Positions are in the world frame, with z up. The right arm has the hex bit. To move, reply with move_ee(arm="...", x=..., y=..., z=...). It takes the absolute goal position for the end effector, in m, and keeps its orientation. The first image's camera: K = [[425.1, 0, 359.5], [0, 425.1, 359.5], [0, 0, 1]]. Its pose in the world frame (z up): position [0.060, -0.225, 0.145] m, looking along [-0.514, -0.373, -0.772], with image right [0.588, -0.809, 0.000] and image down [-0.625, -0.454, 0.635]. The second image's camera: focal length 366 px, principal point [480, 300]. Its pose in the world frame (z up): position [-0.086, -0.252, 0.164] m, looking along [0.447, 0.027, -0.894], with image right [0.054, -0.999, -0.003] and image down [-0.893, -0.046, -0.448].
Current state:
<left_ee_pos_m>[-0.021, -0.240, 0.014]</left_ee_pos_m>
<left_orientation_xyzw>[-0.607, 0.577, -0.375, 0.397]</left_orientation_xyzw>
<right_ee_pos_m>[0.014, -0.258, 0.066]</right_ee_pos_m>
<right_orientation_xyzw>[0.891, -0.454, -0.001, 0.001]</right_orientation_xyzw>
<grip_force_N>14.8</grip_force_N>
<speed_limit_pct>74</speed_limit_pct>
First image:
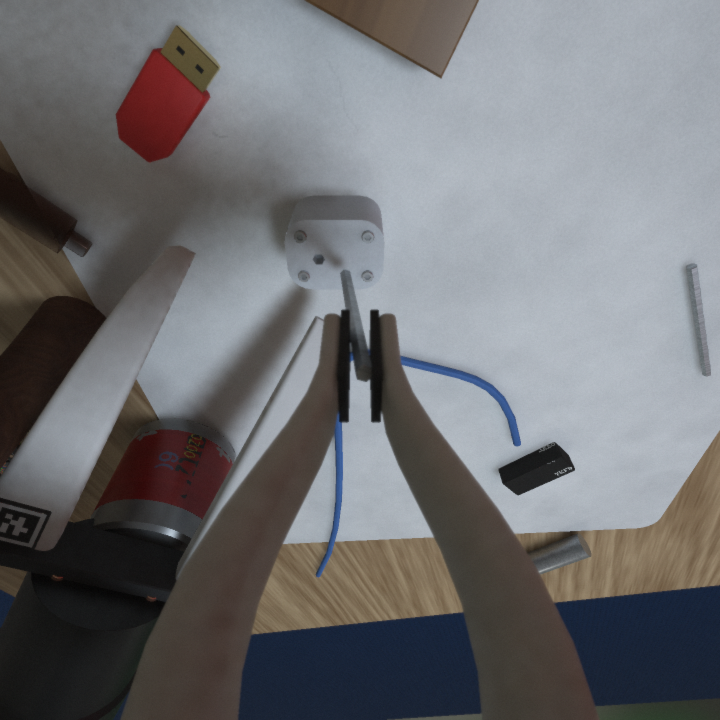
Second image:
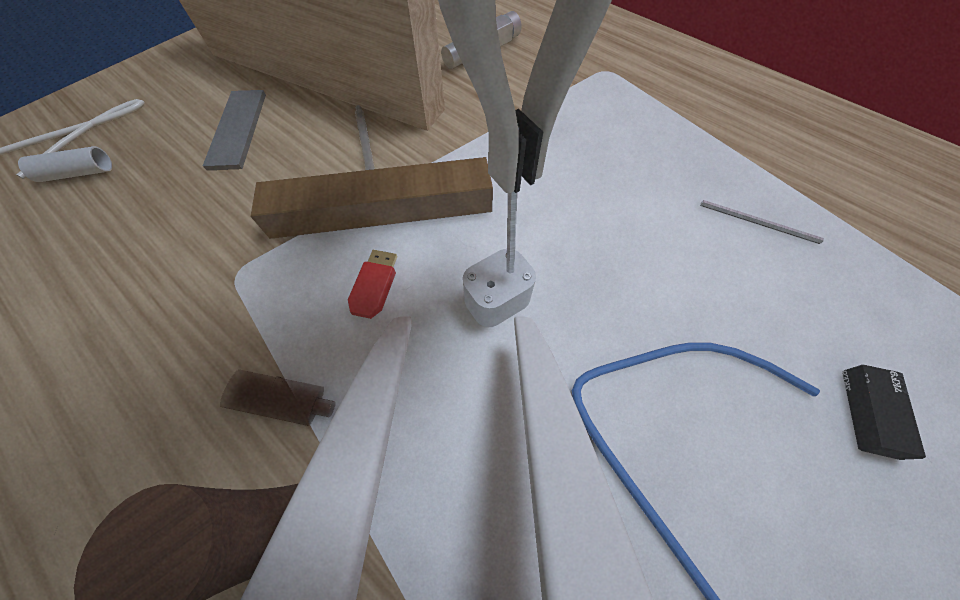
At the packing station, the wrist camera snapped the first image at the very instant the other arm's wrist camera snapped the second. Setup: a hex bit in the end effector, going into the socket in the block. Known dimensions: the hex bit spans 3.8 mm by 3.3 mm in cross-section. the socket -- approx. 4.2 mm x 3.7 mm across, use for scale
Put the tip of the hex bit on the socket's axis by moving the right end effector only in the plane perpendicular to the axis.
move_ee(arm="right", x=0.010, y=-0.249, z=0.066)

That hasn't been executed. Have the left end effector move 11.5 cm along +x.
move_ee(arm="left", x=0.094, y=-0.240, z=0.014)
